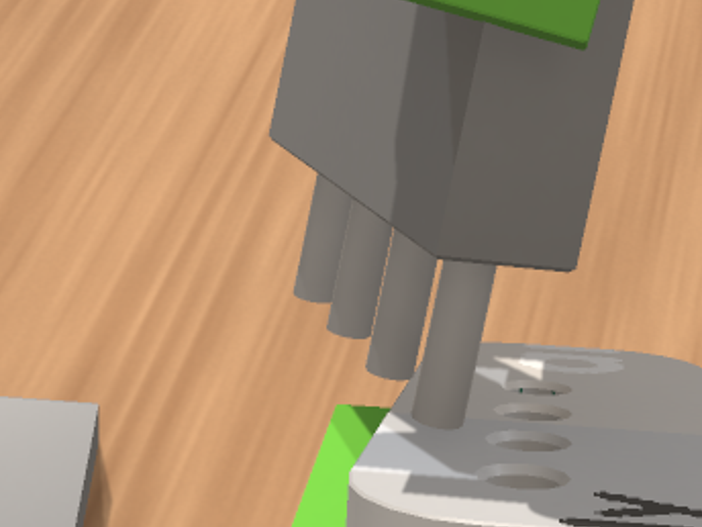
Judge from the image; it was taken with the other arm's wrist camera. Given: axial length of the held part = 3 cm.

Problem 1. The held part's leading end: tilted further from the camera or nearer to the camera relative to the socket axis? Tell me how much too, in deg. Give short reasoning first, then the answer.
If it were straight, the held part would be seen about 80° from end-on
It's seen about 73° from end-on
Its back end leans 80 - 73 = 7° nearer to the camera, so its leading end points further from the camera
Final answer: further, 7 degrees

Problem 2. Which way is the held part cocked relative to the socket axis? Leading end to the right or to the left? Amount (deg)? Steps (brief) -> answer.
Leading end at (368, 350)
20 mm back along its center line: (427, 61)
If it were straight, that would be at (386, 55)
The difference has a component of 43.6 px to the right
At about 14.85 px/mm, that's 43.6 / 14.85 = 2.9 mm
Its back end leans asin(2.9 / 20) = 8° that way, so its leading end points to the left
Final answer: left, 8 degrees

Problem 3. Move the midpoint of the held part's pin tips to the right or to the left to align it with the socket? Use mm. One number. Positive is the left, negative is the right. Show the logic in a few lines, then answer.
Leading end at (368, 350), socket at (530, 425)
Gap along the axis ≈ 2.8 mm
Pushed straight in, it lands at (365, 393)
Its miss has a component of 166.5 px to the left
Scale that way ≈ 15.38 px/mm
Offset = 166.5 / 15.38 = 10.8 mm
Final answer: -10.8

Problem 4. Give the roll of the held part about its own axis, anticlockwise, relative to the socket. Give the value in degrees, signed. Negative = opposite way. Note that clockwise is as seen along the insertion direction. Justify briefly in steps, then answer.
Across its leading end, its midline runs from (346, 349) to (389, 352)
Matched to the socket, that would run from (345, 345) to (391, 356)
So it's rolled about 30° anticlockwise
Final answer: +30

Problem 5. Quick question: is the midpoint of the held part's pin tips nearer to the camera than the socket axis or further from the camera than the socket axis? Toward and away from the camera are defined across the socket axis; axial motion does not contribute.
further

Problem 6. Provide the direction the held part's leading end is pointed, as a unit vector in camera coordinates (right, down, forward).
[-0.21, 0.98, 0.06]

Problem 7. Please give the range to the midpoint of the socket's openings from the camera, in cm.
8.8 cm
